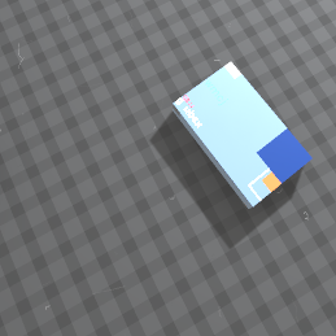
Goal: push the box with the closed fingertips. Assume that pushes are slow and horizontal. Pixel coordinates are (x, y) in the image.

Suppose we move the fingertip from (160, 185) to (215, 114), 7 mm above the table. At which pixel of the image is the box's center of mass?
(239, 133)

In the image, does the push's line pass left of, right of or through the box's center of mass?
Left of it

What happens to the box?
It slides, and turns clockwise by about 30° (seen from above).
